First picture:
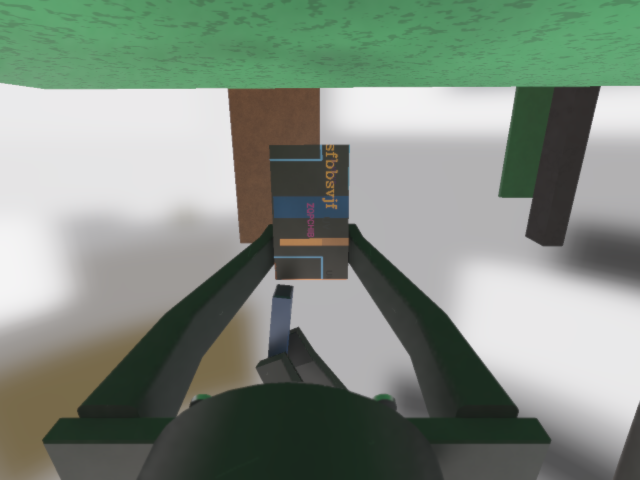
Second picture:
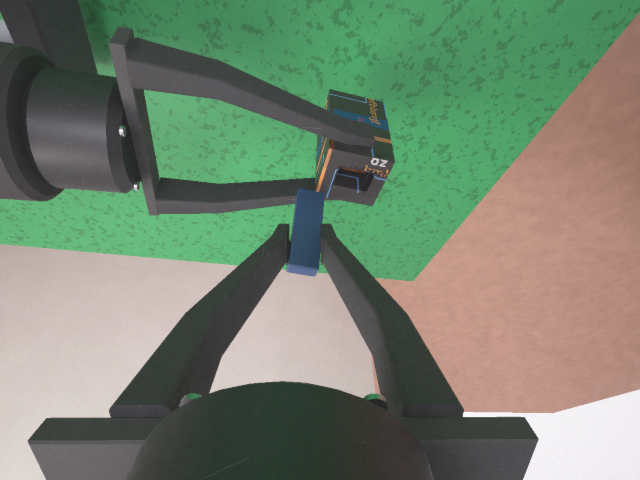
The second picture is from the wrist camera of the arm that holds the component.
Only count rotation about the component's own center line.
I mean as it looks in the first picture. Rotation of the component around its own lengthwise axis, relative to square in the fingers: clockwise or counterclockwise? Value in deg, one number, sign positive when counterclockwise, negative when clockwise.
12.6

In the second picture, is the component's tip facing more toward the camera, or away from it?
Away

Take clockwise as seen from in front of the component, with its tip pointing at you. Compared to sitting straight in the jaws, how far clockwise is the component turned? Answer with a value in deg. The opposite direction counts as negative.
-12.6
